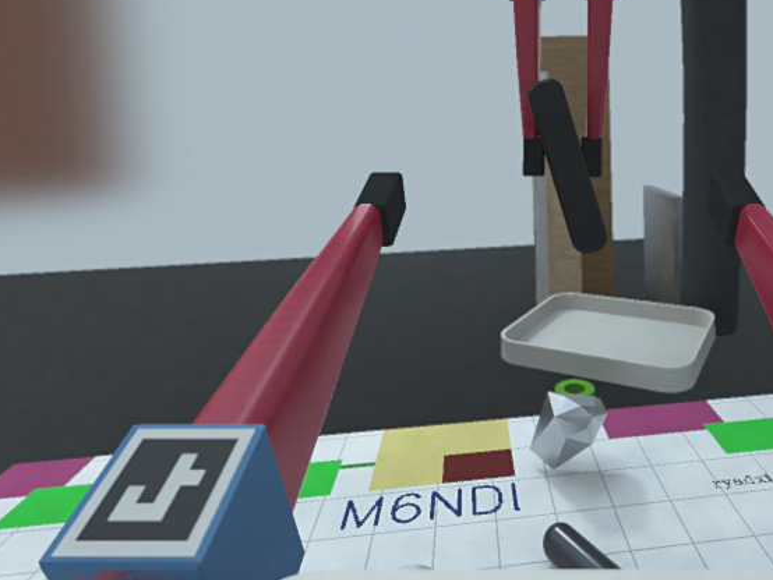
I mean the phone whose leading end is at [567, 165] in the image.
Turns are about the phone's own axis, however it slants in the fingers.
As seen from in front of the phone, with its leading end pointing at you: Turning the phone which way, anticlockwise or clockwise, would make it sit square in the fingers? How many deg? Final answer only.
16.9° clockwise
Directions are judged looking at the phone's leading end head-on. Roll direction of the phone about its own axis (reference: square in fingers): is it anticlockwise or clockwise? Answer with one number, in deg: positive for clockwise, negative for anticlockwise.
-16.9
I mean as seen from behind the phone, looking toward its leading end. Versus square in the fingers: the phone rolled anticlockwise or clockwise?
clockwise
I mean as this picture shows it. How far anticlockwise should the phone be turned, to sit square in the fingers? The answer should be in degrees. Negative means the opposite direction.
-16.9
